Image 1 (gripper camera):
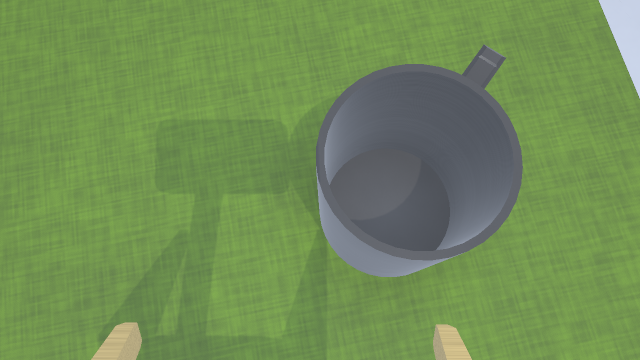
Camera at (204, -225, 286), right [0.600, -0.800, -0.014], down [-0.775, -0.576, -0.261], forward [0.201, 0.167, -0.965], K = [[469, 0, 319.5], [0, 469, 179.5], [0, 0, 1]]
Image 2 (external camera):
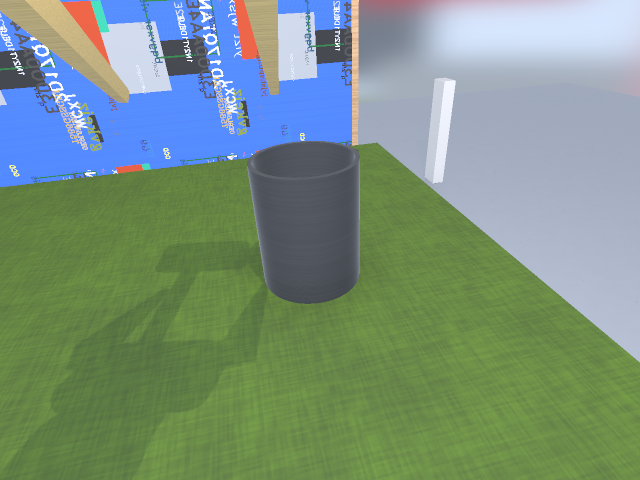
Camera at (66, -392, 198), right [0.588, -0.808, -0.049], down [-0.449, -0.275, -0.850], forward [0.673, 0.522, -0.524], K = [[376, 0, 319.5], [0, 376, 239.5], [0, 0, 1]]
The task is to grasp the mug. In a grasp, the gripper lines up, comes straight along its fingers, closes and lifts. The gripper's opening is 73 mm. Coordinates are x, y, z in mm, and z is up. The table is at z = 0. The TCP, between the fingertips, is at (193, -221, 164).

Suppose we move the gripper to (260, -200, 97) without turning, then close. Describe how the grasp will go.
It's held firmly, and lifts cleanly.

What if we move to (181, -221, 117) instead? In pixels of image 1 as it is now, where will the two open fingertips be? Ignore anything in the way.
(169, 354) and (383, 355)

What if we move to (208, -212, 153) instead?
(168, 262) and (428, 263)

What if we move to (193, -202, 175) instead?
(60, 281) and (374, 283)

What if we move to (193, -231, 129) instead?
(205, 345) and (436, 347)

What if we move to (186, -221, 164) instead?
(120, 355) and (418, 357)

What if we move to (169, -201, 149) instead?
(48, 355) and (311, 357)
